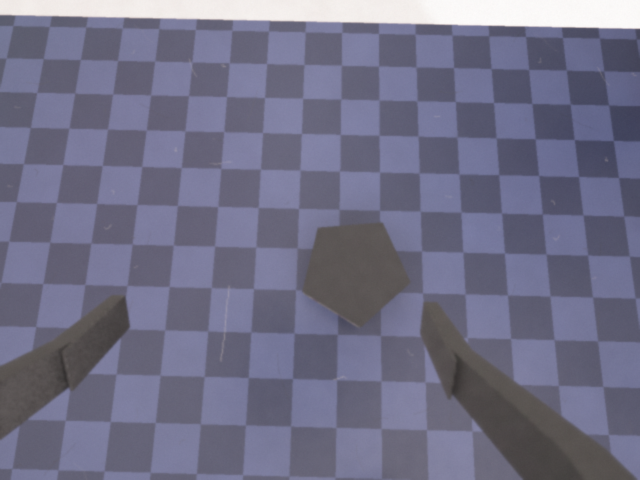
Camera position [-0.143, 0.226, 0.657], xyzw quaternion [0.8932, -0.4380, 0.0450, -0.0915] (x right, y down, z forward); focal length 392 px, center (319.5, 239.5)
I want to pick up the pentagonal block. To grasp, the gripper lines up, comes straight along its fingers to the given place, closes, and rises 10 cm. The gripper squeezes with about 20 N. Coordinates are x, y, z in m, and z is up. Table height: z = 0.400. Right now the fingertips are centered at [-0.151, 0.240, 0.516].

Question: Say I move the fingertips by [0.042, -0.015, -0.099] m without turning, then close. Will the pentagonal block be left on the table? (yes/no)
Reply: no

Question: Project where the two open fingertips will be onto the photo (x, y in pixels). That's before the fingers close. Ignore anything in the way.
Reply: [271, 275] and [440, 279]
